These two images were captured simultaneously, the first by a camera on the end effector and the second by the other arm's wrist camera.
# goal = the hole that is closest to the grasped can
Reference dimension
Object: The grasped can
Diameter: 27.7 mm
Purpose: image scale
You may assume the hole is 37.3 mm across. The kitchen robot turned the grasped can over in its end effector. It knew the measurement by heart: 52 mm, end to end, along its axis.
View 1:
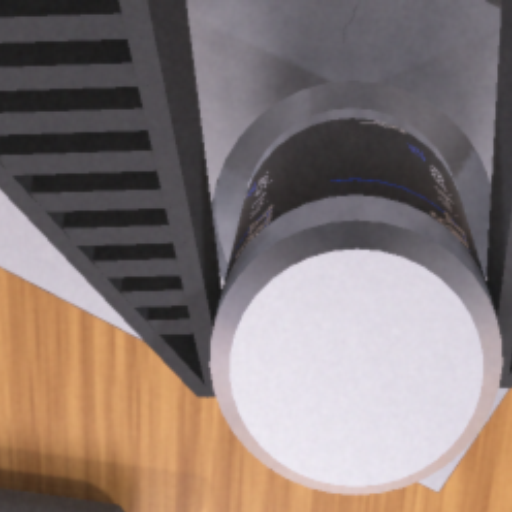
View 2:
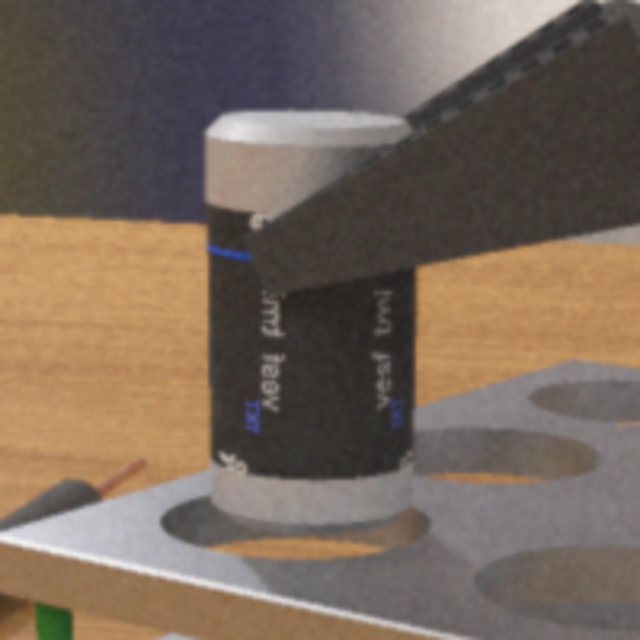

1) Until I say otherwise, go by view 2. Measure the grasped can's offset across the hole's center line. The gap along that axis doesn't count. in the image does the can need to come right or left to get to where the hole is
left
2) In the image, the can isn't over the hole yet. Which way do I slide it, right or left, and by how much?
Left, 2 mm
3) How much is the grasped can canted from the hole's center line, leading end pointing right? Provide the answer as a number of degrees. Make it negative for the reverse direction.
0
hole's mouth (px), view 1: (353, 230)
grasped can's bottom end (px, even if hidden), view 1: (352, 216)
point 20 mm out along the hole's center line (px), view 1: (355, 280)
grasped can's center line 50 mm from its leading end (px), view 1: (356, 365)
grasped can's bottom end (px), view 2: (311, 511)
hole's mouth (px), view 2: (295, 521)
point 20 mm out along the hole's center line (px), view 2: (296, 376)
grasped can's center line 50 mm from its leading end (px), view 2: (313, 135)
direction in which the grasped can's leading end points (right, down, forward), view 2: [-0.03, 0.93, 0.35]
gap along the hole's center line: 1 mm
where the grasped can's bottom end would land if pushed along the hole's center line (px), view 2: (311, 521)
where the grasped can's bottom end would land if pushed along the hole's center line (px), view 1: (352, 213)
